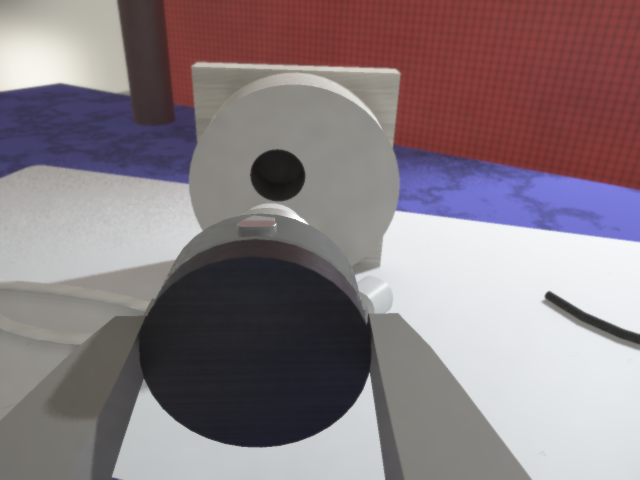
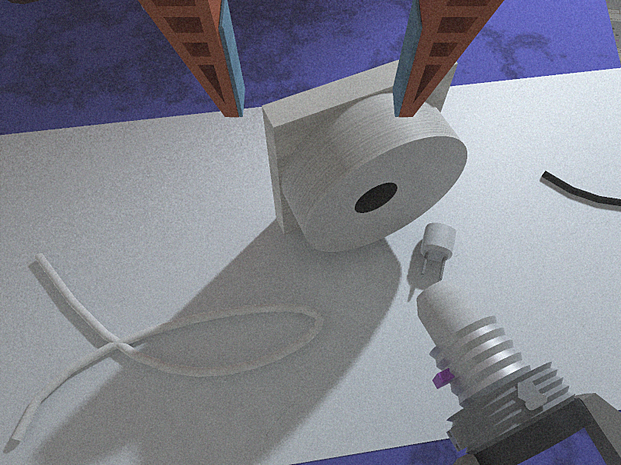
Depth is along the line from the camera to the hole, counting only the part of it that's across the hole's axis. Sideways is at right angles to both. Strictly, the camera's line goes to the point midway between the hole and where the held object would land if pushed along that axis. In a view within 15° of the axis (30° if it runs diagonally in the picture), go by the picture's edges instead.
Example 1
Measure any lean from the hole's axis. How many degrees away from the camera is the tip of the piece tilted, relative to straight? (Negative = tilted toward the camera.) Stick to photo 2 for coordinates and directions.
3.2°
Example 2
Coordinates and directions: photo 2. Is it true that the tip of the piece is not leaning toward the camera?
Yes
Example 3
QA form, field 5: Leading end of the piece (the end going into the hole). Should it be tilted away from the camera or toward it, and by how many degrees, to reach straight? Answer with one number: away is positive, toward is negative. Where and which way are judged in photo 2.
-3.2°
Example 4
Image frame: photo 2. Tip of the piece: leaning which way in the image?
Left
